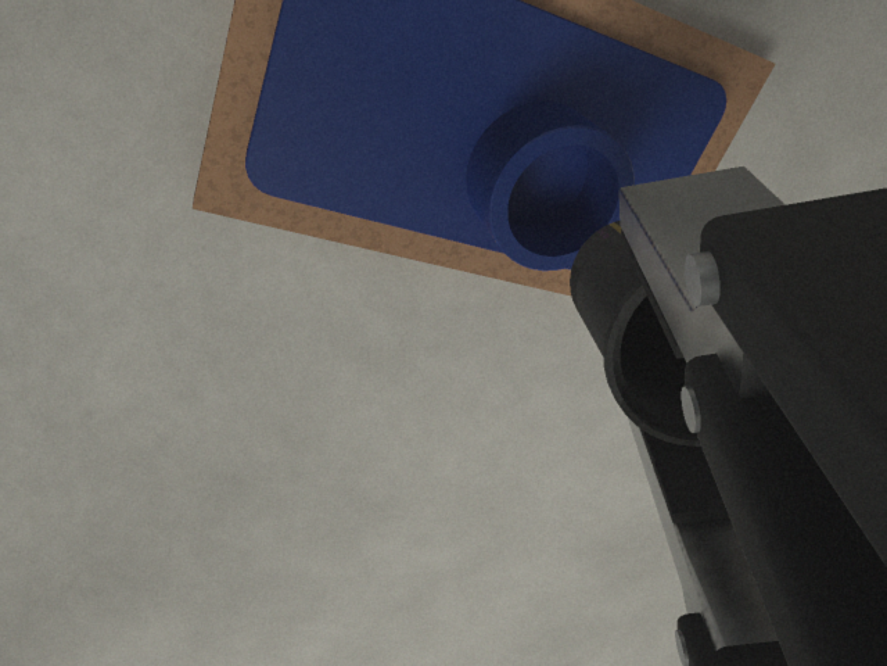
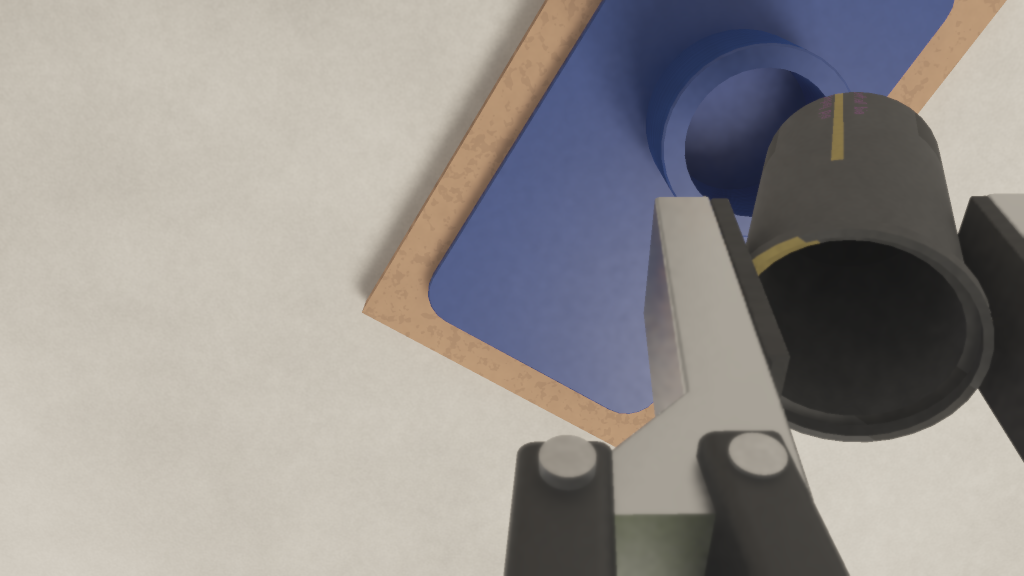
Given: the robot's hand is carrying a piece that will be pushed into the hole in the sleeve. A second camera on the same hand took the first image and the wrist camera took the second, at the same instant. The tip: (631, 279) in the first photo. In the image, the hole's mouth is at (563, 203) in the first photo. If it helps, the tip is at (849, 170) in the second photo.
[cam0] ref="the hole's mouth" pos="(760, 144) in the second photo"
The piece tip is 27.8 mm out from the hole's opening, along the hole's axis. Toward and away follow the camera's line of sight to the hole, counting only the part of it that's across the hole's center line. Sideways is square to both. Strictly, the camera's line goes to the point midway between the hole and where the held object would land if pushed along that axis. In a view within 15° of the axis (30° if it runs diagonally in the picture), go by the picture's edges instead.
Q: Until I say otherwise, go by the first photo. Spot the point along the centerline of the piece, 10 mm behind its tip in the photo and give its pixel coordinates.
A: (644, 291)
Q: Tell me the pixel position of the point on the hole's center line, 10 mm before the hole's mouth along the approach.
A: (581, 220)
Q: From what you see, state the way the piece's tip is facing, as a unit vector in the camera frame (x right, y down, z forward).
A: [0.02, -0.31, 0.95]
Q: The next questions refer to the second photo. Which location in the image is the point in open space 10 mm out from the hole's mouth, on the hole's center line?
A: (775, 158)
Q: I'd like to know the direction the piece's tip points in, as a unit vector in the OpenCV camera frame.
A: [0.30, -0.54, 0.79]
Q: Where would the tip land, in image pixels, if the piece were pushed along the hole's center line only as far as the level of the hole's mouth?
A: (796, 129)
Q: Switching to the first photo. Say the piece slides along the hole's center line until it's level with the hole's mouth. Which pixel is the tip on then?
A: (576, 223)
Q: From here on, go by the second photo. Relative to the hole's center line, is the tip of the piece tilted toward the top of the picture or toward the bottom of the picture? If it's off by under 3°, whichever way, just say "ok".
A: up
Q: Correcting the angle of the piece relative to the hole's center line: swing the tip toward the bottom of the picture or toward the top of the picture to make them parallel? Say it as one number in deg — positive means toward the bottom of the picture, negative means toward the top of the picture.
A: 11.0
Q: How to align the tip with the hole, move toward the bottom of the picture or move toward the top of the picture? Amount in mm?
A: down, 3 mm
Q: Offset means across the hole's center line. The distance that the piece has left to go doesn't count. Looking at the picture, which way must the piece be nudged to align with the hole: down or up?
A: Down
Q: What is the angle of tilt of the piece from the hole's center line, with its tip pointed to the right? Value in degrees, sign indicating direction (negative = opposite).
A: 17.8
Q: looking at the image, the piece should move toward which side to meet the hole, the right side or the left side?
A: the left side
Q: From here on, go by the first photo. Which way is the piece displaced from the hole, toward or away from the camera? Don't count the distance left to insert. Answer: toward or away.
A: away
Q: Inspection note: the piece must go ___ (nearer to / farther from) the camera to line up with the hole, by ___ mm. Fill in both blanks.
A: Nearer to, 7 mm
